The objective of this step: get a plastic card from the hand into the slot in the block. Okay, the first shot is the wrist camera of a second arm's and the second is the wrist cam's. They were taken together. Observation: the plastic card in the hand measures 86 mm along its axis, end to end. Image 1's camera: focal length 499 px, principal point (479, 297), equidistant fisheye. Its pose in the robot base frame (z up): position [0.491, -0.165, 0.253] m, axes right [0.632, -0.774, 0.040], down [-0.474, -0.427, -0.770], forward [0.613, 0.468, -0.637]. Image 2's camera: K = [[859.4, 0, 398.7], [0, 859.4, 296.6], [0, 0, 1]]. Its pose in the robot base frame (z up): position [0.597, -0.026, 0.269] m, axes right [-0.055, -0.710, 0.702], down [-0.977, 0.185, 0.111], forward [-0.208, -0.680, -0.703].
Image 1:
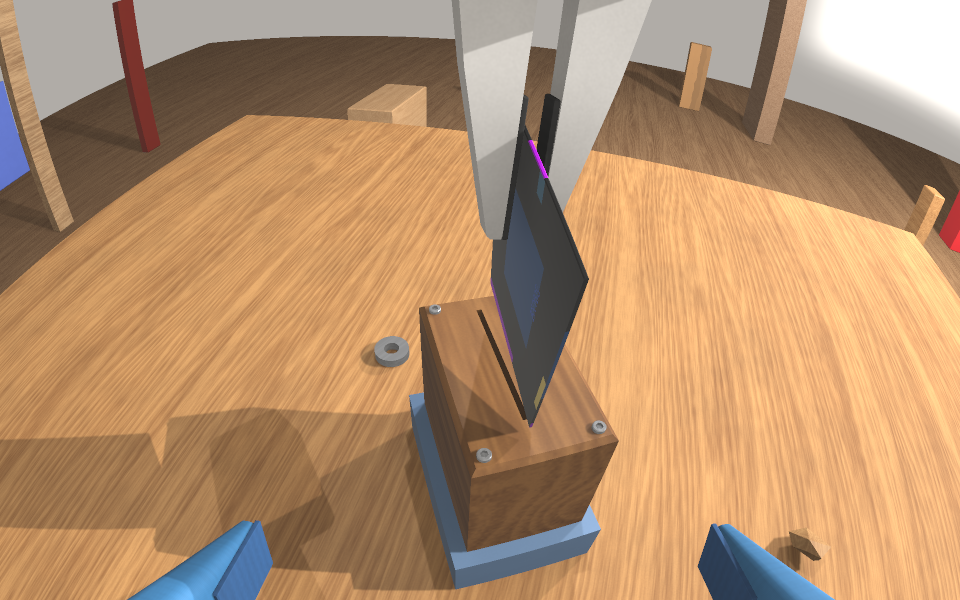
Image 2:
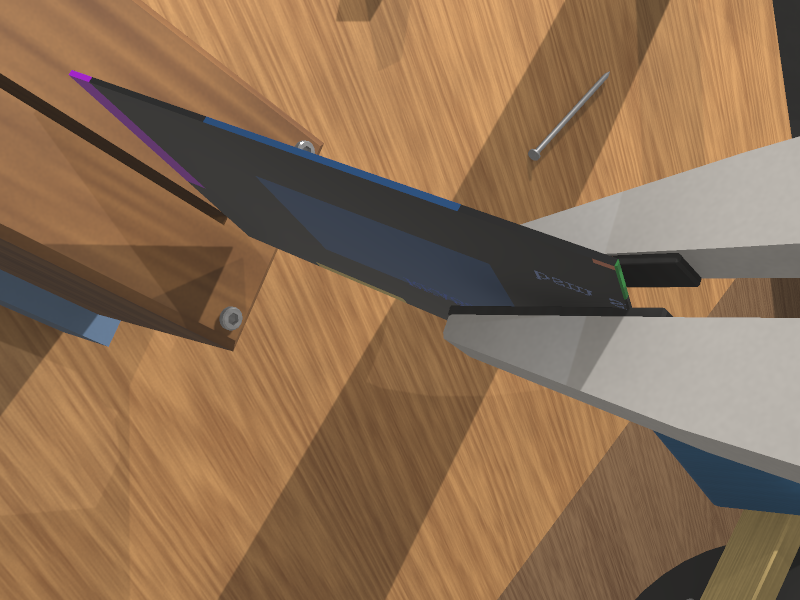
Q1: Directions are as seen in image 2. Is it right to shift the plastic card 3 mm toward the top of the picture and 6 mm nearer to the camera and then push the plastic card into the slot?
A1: No. Swing the plastic card's rear end 15.6° toward the top of the picture and 12.9° nearer to the camera, pivoting on its tip. Twist it 3.0° anticlockwise, as seen from its rear end. Then make that move, and slide it straight in.
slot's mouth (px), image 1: (500, 359)
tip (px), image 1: (510, 351)
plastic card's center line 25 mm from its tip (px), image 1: (515, 315)
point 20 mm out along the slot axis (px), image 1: (504, 317)
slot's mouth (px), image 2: (109, 148)
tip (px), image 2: (173, 165)
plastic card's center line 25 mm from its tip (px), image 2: (281, 208)
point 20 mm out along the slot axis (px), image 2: (167, 146)
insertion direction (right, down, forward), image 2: [-0.70, -0.11, 0.70]
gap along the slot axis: 11 mm
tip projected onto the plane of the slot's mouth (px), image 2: (142, 165)
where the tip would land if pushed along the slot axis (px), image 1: (507, 373)
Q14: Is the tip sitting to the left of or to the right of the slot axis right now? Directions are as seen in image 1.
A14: right
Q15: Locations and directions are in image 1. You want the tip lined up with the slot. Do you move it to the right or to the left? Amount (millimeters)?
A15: left, 3 mm
